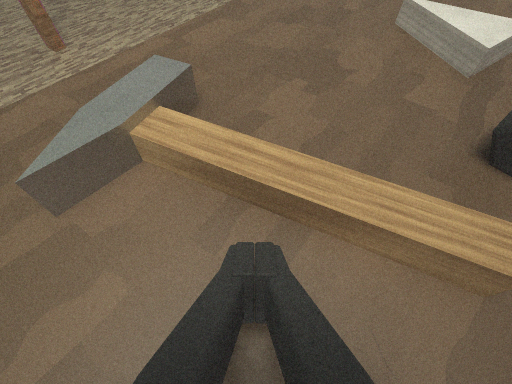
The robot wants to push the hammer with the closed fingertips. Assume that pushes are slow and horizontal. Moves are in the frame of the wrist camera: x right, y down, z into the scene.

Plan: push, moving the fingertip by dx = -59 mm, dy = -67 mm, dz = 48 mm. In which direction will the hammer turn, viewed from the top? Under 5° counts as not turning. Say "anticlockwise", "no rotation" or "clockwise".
anticlockwise
